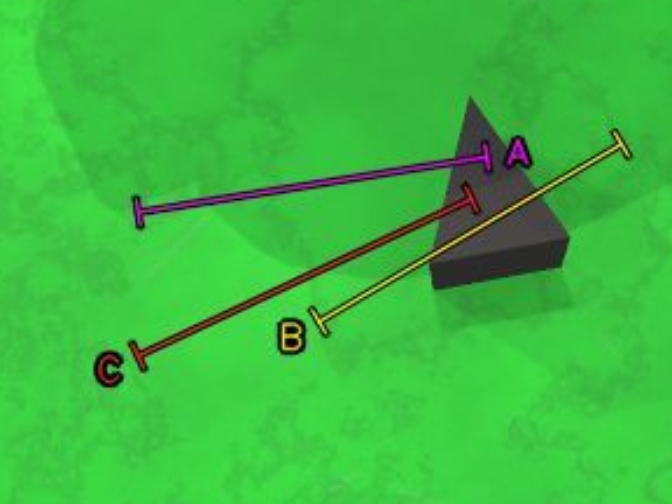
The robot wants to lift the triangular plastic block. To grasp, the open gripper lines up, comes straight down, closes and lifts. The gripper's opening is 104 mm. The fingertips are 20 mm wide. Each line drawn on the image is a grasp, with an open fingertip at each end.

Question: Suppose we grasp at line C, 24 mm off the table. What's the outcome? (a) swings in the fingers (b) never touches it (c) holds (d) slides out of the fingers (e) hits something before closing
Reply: e
